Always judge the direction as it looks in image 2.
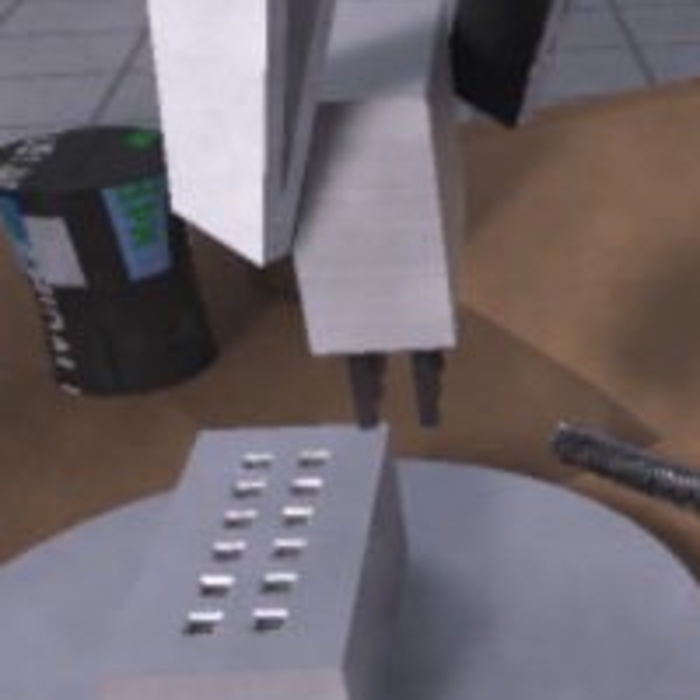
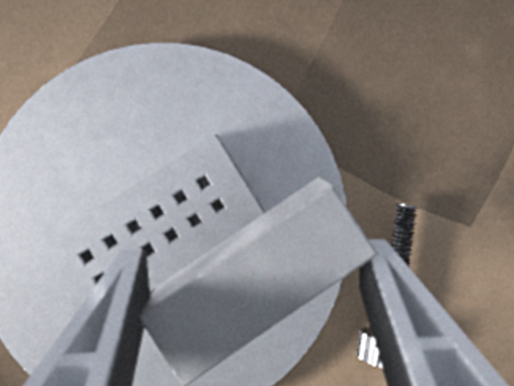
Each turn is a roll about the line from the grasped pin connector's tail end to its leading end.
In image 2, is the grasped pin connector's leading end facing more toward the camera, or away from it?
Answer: Away

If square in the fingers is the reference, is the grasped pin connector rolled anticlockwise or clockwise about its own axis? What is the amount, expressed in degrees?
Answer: 31° anticlockwise
